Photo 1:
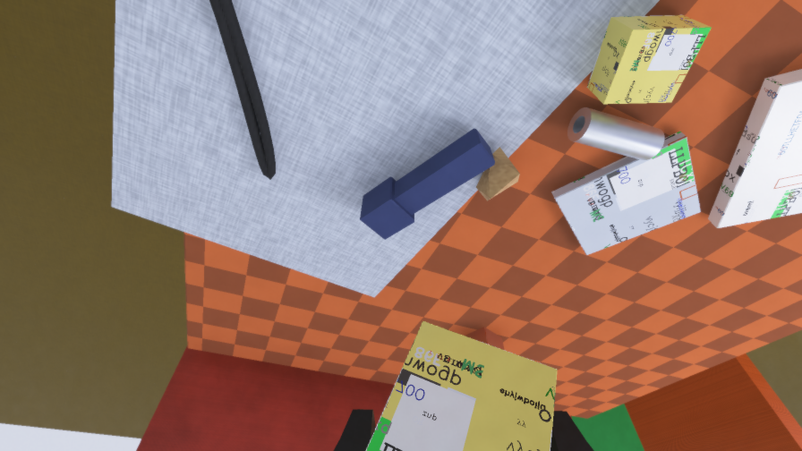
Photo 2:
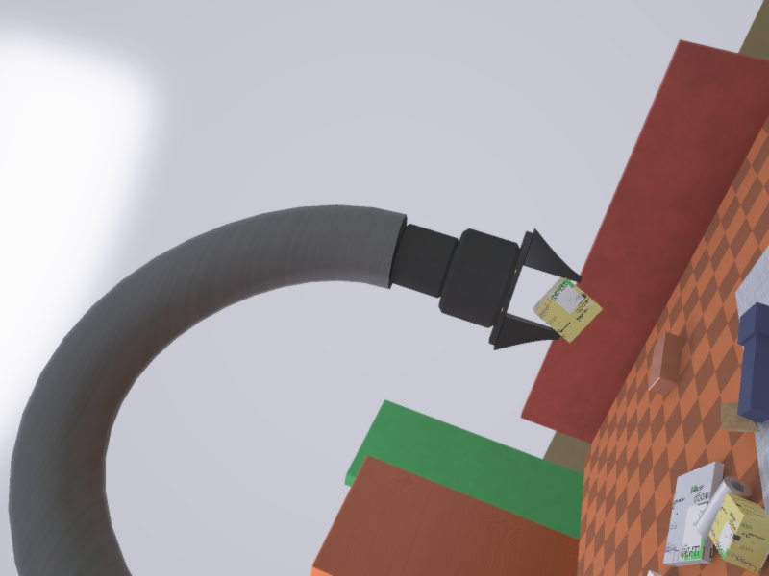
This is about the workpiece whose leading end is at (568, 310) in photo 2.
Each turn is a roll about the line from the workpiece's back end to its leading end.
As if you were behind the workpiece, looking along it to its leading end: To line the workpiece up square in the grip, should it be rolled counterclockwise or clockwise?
Clockwise
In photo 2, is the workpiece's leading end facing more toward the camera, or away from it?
Toward
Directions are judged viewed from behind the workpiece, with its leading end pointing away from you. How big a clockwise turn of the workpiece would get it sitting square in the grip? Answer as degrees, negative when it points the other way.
+23
